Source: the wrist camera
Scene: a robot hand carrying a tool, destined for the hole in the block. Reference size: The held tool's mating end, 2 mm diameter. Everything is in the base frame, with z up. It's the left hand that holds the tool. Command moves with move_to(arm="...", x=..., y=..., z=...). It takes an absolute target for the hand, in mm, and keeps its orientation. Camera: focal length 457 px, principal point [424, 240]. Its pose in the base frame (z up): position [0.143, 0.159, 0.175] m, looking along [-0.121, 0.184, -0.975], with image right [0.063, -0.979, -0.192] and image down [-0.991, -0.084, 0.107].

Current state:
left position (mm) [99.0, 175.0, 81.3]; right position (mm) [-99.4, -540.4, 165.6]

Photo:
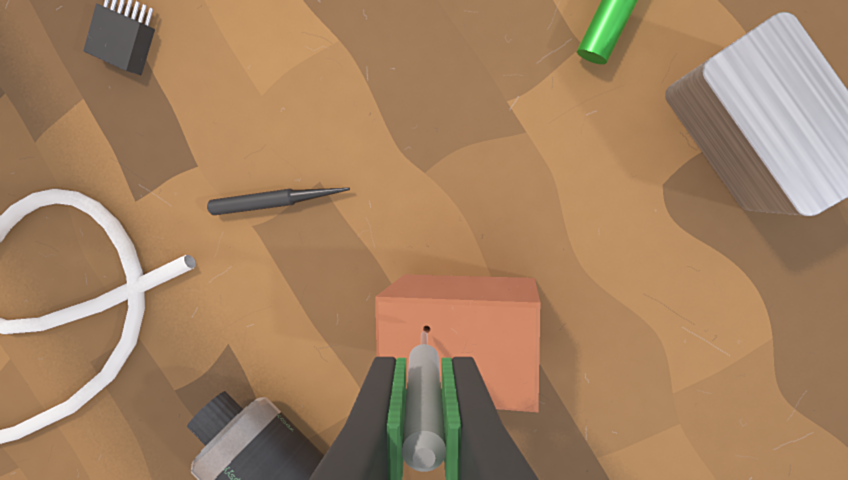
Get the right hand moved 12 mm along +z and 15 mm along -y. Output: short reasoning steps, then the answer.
Now at [-99.4, -540.4, 165.6]
Move by [0.0, -15.0, 12.0]
x: -99.4 + 0.0 = -99.4
y: -540.4 - 15.0 = -555.4
z: 165.6 + 12.0 = 177.6
=> move_to(arm="right", x=-99.4, y=-555.4, z=177.6)
